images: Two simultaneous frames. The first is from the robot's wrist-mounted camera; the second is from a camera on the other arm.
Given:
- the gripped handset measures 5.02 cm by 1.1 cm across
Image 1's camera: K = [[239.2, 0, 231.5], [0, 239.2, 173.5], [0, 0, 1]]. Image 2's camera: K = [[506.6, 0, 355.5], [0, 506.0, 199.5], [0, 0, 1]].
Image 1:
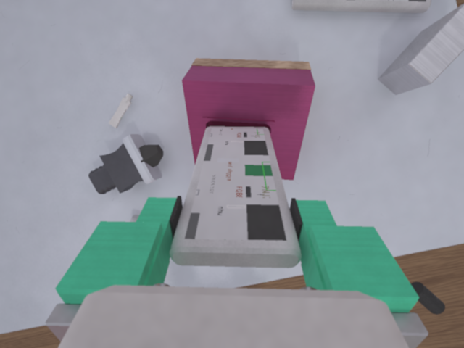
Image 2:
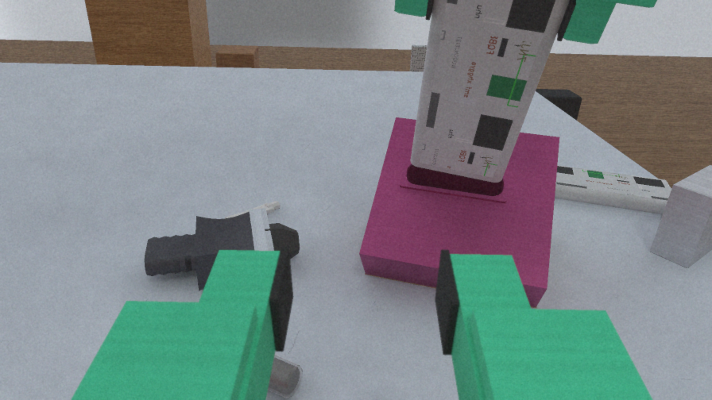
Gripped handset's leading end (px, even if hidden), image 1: [237, 132]
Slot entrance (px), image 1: [237, 130]
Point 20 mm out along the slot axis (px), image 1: [235, 144]
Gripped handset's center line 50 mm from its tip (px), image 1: [236, 165]
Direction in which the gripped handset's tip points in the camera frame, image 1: [0.02, -0.55, 0.83]
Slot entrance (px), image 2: [454, 178]
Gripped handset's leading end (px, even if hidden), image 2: [455, 168]
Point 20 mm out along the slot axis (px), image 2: [455, 158]
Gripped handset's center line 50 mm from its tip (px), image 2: [473, 98]
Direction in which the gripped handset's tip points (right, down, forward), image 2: [-0.01, 0.61, 0.79]
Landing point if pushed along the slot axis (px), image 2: [455, 175]
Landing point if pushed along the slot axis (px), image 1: [238, 127]
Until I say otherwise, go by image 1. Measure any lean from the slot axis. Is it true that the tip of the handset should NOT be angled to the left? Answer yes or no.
yes
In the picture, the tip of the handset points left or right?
left
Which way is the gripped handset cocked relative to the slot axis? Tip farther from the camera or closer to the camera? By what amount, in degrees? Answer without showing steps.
Farther, 11 deg
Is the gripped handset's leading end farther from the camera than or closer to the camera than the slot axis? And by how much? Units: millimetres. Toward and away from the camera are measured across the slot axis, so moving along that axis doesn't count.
Closer, 2.2 mm
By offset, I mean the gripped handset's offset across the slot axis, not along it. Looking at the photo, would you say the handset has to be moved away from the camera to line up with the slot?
Yes
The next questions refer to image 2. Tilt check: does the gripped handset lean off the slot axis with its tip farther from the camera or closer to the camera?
Closer
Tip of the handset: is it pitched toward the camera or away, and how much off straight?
Toward, 9°
